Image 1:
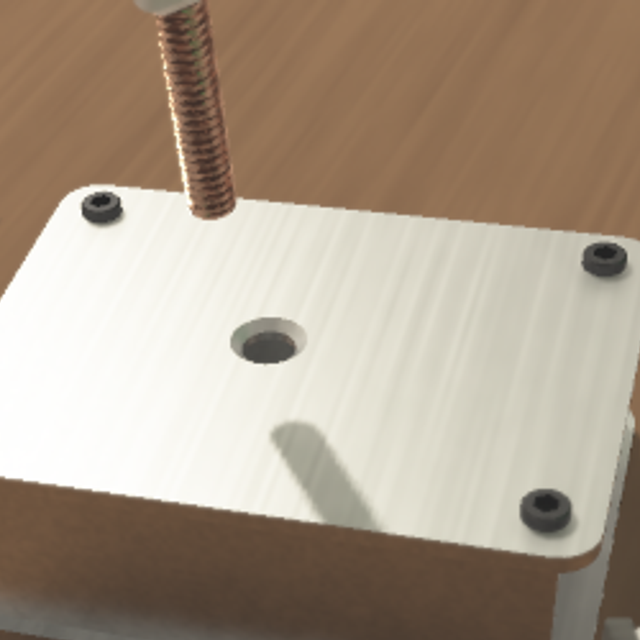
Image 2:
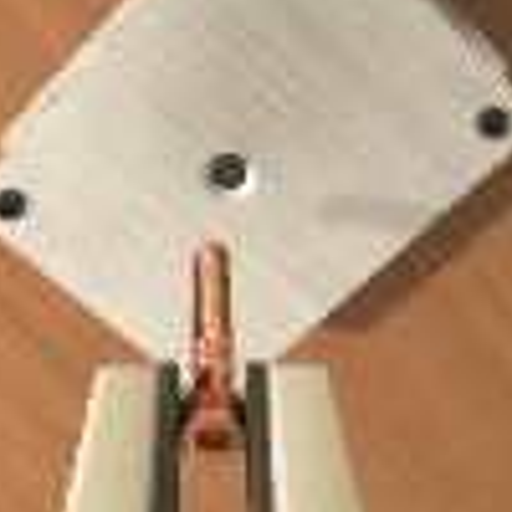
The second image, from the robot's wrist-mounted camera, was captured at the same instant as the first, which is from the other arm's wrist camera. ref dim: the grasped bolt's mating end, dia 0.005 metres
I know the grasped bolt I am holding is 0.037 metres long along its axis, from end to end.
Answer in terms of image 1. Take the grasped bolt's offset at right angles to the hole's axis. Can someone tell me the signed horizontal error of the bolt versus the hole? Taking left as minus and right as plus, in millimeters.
-4.8 mm

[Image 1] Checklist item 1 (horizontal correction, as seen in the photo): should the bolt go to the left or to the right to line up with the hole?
Right

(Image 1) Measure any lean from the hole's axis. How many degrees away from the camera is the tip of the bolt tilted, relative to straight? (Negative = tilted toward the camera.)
5°

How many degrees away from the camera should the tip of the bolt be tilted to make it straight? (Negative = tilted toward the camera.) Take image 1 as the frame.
-5°

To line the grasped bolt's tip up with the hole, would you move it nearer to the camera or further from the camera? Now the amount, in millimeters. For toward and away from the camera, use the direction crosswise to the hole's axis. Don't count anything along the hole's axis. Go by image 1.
0.4 mm further

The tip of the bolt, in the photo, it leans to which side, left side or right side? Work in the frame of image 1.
right

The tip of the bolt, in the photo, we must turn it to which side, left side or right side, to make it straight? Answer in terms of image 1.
left
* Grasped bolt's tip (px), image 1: (213, 206)
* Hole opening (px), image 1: (268, 340)
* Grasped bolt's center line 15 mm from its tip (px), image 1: (192, 74)
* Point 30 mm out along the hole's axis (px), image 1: (255, 79)
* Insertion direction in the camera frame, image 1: [0.07, 0.70, 0.71]
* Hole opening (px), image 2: (228, 174)
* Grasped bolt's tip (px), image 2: (211, 256)
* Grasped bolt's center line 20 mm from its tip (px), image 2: (212, 347)
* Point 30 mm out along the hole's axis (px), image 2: (220, 272)
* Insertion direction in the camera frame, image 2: [0.05, -0.53, 0.85]
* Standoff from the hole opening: 17.0 mm
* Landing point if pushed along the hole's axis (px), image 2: (217, 203)
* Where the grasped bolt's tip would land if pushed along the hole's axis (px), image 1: (223, 345)
